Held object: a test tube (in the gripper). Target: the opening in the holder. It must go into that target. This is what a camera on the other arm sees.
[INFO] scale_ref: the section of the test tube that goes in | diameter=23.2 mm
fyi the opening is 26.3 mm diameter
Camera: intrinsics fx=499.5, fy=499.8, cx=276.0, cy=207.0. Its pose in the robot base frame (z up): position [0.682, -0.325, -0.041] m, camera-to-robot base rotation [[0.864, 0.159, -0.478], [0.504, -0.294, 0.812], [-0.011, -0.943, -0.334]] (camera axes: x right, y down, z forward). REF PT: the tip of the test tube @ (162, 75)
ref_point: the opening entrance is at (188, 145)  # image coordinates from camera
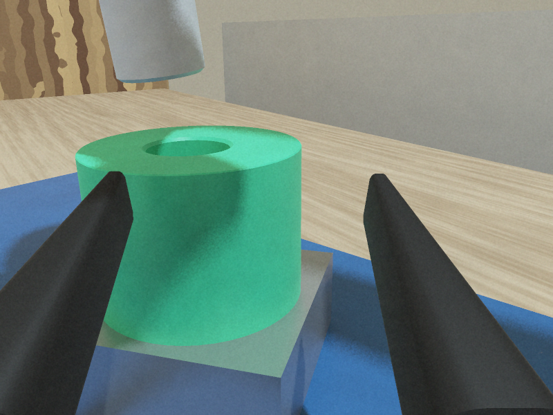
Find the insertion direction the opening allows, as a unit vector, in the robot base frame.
[0.00, 0.00, -1.00]
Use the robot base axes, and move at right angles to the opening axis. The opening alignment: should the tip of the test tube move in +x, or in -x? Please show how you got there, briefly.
Move right ≈ 5.7 mm, along [0.75, 0.66, 0.00]
Move away from the camera ≈ 17.9 mm, along [-0.66, 0.75, 0.00]
x: 5.7 × 0.75 + 17.9 × -0.66 = -7.5 mm
Answer: -x
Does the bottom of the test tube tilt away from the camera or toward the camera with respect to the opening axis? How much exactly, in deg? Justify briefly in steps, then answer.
If it were straight, the test tube would be seen about 86° from end-on
It's seen about 83° from end-on
Its tail end leans 86 - 83 = 3° toward the camera, so its bottom points away from the camera
Answer: Away, 3 deg
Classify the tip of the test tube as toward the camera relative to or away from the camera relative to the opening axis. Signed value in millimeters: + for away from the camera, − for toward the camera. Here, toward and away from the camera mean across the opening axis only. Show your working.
Bottom at (162, 75), opening at (188, 145)
Gap along the axis ≈ 23.0 mm
Pushed straight in, it lands at (169, 160)
Its miss has a component of 13.5 px toward the camera
Scale that way ≈ 0.75 px/mm
Offset = 13.5 / 0.75 = 18.0 mm
Answer: -18.0
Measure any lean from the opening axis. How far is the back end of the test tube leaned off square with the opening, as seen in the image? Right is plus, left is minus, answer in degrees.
-6°
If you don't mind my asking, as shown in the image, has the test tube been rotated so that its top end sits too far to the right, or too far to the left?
Its top end sits 6° too far to the left.
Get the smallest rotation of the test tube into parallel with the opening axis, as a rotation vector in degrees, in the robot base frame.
[-6, 3, 0]
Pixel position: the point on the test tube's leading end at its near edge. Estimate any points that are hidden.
(162, 80)
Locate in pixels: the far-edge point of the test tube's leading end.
(162, 71)
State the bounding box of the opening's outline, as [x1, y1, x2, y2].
[145, 137, 229, 155]
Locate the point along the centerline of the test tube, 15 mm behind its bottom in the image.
(150, 14)
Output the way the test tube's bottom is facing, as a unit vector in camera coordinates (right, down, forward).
[0.11, 0.92, 0.39]
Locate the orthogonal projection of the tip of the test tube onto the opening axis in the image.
(182, 70)
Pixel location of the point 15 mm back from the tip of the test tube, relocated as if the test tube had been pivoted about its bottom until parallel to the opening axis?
(157, 14)
